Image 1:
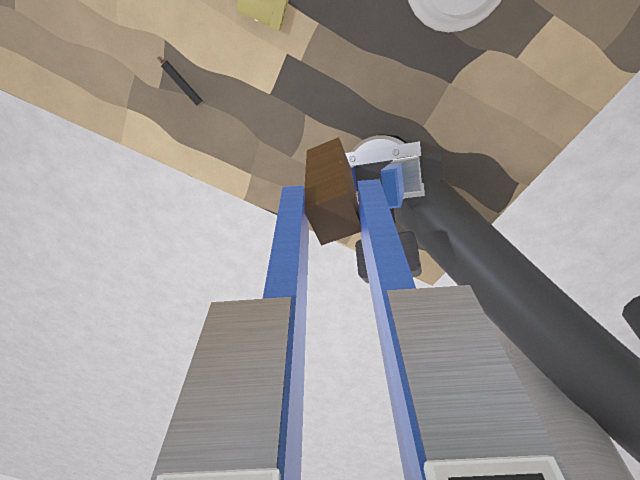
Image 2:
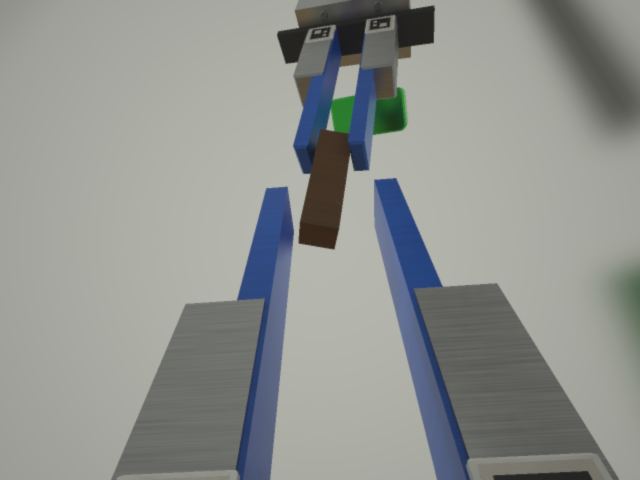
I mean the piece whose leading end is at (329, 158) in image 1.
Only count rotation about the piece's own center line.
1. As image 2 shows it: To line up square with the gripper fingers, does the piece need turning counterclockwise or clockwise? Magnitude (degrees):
18° counterclockwise
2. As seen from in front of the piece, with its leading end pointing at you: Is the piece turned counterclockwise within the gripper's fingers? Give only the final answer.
no
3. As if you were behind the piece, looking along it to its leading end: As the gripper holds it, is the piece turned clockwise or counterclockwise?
counterclockwise
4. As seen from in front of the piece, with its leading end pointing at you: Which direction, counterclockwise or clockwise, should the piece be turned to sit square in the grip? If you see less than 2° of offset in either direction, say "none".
counterclockwise
